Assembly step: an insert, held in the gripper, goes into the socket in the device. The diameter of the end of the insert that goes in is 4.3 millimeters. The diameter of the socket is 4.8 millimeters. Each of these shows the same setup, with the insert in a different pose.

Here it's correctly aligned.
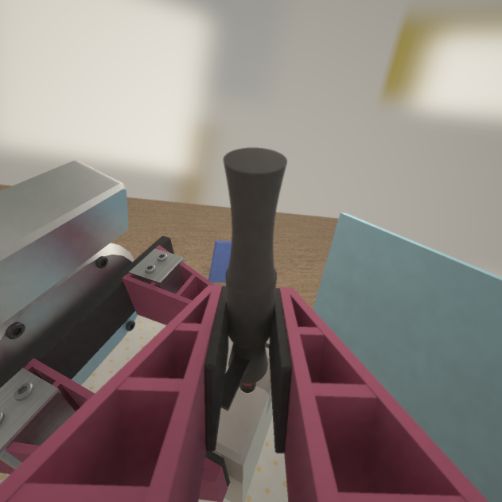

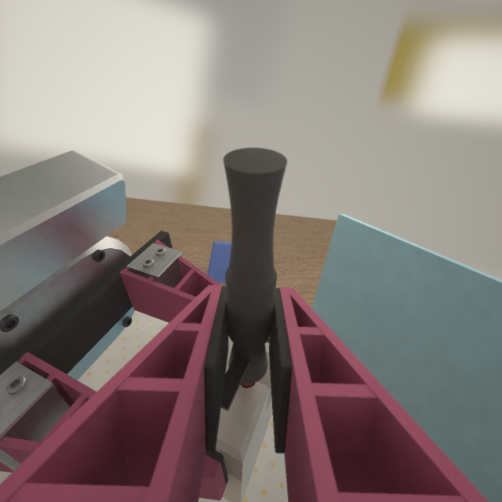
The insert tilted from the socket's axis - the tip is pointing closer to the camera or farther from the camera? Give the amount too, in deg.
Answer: 0°
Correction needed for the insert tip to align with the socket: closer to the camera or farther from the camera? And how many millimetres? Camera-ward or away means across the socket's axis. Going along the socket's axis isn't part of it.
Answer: 0 mm
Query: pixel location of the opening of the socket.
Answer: (247, 378)
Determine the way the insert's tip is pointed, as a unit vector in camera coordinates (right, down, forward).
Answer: [-0.03, 0.81, 0.58]
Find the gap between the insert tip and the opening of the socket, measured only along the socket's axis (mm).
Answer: 0 mm

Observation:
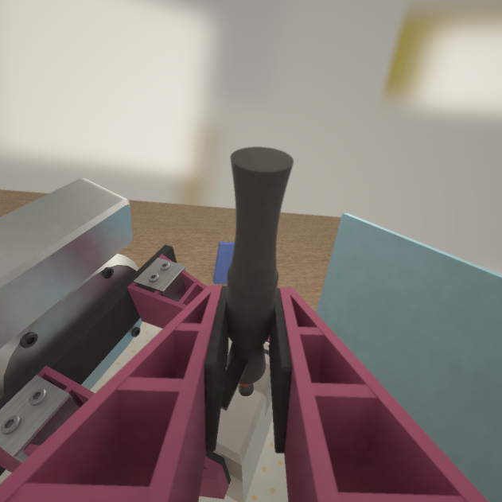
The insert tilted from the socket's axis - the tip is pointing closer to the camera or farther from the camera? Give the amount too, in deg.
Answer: 0°
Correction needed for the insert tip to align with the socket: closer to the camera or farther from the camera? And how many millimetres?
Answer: farther, 2 mm
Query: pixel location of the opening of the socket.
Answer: (245, 388)
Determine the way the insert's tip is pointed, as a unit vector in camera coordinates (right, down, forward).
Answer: [-0.06, 0.82, 0.57]
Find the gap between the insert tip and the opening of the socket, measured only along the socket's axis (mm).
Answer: 10 mm

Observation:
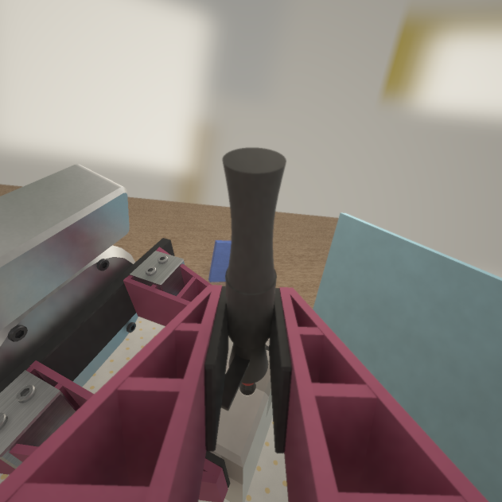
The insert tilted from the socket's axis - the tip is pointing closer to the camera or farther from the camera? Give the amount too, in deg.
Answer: 0°
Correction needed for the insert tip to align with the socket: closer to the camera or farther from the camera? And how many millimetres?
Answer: 0 mm
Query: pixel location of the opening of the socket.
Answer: (247, 386)
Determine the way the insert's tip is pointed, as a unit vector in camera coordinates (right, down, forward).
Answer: [-0.03, 0.81, 0.58]
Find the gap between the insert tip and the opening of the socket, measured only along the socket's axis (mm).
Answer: 5 mm

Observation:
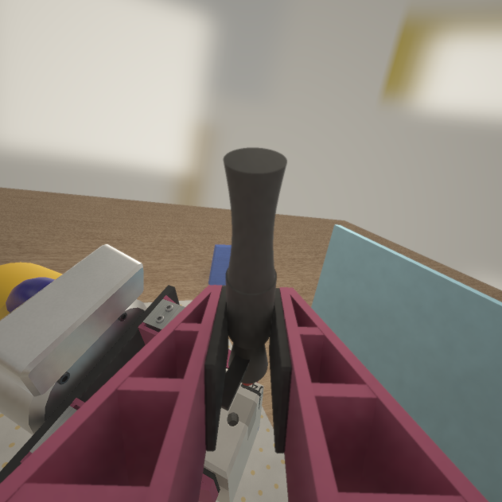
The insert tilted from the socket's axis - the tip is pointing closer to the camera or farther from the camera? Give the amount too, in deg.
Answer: 0°
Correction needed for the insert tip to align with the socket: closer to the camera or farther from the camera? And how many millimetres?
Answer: farther, 7 mm
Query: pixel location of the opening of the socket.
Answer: (232, 419)
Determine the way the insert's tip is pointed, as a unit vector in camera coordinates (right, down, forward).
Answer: [-0.03, 0.81, 0.58]
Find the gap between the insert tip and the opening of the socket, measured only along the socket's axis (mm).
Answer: 49 mm

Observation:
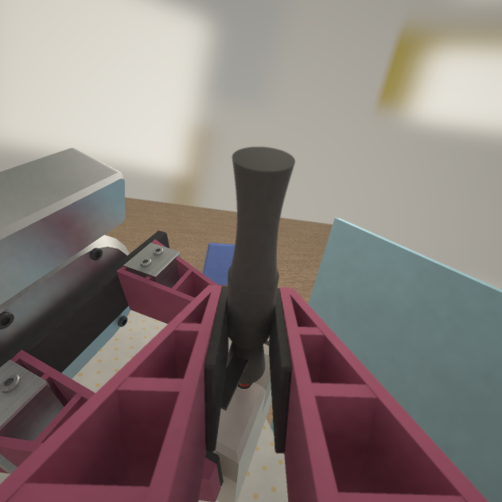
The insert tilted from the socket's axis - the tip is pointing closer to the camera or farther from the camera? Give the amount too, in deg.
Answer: 0°
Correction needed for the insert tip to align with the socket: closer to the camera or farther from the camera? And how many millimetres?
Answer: 0 mm
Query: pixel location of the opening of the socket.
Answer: (244, 379)
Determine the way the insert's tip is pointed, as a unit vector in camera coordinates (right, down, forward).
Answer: [-0.06, 0.82, 0.57]
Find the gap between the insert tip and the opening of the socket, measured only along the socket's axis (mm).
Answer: 0 mm

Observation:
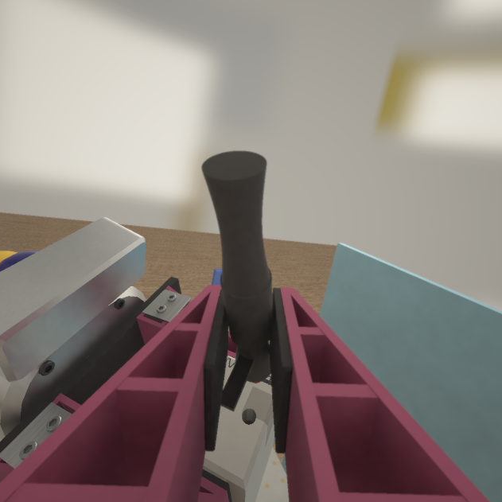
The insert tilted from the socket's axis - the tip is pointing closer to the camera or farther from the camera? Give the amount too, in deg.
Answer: farther, 7°
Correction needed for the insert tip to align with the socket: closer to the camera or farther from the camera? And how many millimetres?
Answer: farther, 1 mm
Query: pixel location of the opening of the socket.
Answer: (248, 416)
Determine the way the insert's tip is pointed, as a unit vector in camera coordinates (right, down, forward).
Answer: [0.05, 0.79, 0.61]
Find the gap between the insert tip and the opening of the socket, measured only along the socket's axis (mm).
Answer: 25 mm

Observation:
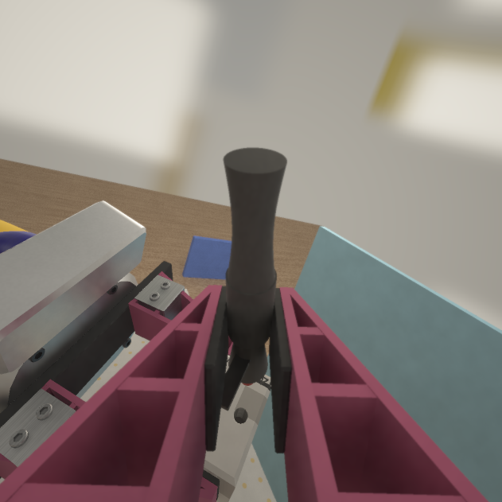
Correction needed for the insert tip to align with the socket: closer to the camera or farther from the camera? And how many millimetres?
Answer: farther, 2 mm
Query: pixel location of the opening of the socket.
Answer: (240, 415)
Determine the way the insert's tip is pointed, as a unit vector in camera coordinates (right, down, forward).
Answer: [-0.03, 0.81, 0.58]
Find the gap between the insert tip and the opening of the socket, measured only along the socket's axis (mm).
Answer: 29 mm
